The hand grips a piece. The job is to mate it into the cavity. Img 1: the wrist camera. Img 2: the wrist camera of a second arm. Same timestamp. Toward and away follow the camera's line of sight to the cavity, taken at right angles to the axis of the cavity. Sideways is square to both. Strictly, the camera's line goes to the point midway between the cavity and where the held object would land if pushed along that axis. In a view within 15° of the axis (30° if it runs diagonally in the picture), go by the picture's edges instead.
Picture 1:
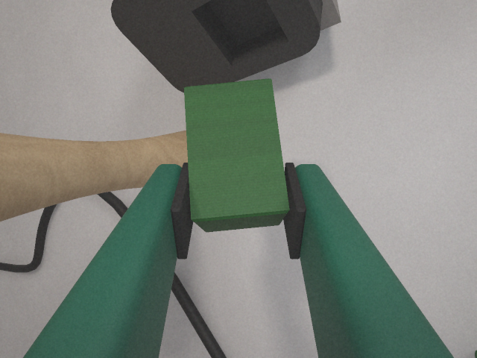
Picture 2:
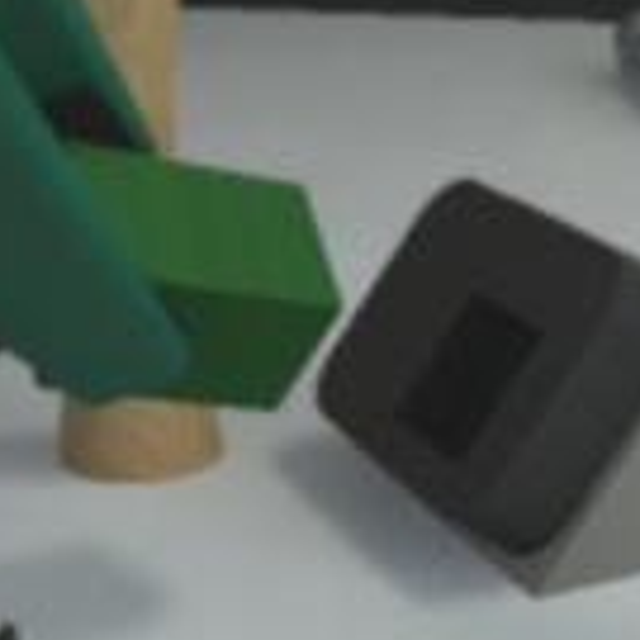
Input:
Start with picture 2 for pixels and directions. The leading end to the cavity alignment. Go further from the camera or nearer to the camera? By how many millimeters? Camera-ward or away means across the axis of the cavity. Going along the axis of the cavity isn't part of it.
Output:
0.0 mm
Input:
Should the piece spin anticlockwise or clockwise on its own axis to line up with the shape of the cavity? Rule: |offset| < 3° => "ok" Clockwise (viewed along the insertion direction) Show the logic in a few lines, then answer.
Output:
Across its leading end, its midline runs from [274, 243] to [311, 359]
Matched to the cavity, that would run from [261, 278] to [326, 322]
So it's rolled about 32° clockwise
So: anticlockwise
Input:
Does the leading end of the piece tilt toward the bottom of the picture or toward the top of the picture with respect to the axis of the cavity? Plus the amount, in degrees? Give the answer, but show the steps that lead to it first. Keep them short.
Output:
Leading end at [292, 299]
20 mm back along its center line: [160, 281]
If it were straight, that would be at [177, 227]
The difference has a component of 54.1 px toward the bottom of the picture
At about 7.37 px/mm, that's 54.1 / 7.37 = 7.3 mm
Its tail end leans asin(7.3 / 20) = 21° that way, so its leading end points toward the top of the picture
So: up, 21°
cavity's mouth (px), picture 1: [240, 26]
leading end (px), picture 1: [230, 102]
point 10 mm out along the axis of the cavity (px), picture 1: [235, 45]
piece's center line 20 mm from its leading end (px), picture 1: [236, 167]
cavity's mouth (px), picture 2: [465, 375]
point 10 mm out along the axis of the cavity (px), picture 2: [417, 344]
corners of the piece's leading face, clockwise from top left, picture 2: [306, 191], [345, 308], [279, 407], [244, 292]
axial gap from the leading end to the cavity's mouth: 31.0 mm
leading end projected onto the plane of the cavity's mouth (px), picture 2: [450, 399]
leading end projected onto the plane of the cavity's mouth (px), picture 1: [247, 36]
